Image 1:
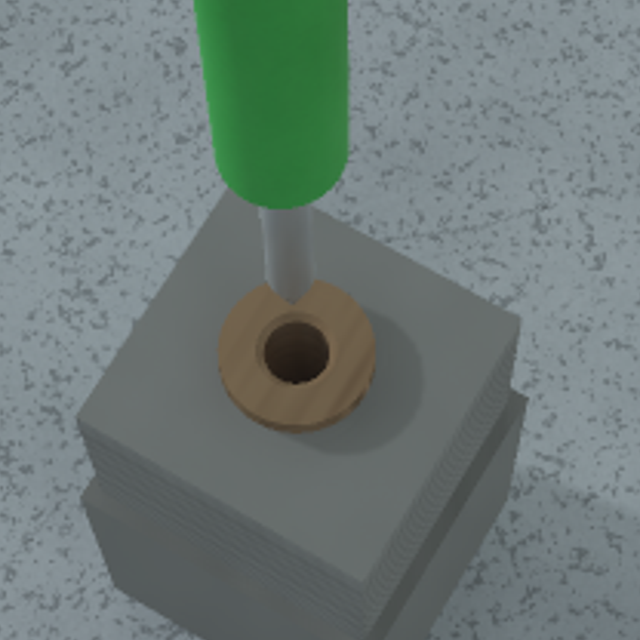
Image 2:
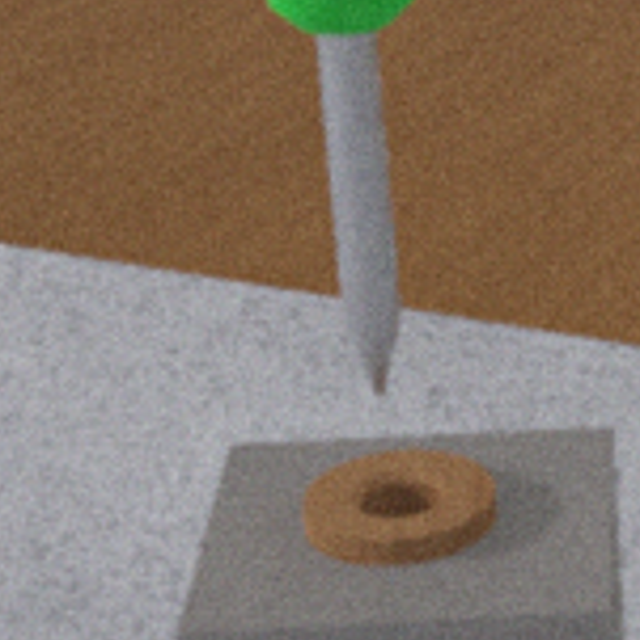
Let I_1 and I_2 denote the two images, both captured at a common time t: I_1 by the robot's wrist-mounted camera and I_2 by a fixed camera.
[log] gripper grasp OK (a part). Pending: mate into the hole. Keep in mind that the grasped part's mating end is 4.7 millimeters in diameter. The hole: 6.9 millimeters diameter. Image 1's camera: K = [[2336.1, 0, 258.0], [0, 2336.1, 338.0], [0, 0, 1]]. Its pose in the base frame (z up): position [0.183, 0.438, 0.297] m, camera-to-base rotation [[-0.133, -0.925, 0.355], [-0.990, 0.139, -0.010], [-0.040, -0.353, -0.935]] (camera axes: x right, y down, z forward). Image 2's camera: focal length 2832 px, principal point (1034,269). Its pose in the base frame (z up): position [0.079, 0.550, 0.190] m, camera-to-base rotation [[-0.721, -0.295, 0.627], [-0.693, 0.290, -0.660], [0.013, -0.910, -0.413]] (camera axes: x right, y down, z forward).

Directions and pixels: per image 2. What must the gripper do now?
Move the part 0.9 mm right and 1.6 mm toward the camera. Then slide it straight in.
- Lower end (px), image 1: (292,301)
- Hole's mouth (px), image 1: (296,350)
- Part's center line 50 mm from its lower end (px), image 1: (276,72)
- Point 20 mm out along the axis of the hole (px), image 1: (291,277)
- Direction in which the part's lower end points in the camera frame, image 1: [0.04, 0.35, 0.93]
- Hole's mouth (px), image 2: (399,493)
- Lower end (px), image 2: (379,394)
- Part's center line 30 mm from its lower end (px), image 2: (349,67)
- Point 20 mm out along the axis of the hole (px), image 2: (380,285)
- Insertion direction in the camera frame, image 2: [-0.01, 0.91, 0.41]
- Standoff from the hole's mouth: 9.0 mm
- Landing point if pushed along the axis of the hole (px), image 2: (388,485)
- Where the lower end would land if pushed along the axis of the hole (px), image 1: (295,333)
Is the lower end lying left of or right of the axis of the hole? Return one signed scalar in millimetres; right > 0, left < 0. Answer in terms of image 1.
0.0
